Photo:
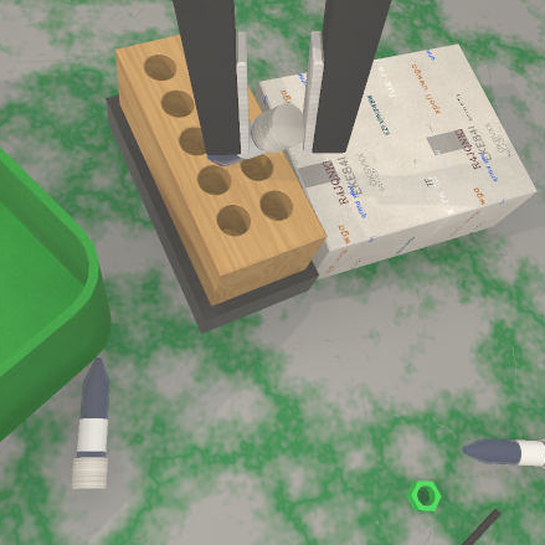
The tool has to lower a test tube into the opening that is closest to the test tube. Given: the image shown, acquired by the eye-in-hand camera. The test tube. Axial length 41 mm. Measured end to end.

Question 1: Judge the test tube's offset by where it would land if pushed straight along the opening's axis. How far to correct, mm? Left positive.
-2.7 mm
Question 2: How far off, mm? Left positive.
2.7 mm
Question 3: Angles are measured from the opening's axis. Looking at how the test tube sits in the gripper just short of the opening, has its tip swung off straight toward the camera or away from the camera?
Its tip has swung 14° away from the camera.
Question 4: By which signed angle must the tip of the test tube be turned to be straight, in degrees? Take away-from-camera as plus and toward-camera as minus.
-14°
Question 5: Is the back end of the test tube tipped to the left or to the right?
right
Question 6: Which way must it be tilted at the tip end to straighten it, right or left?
right
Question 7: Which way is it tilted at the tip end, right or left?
left
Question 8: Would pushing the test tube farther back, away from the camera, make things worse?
Yes
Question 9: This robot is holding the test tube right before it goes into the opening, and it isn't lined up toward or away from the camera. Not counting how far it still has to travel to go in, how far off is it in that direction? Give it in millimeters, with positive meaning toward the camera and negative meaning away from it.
-3.9 mm
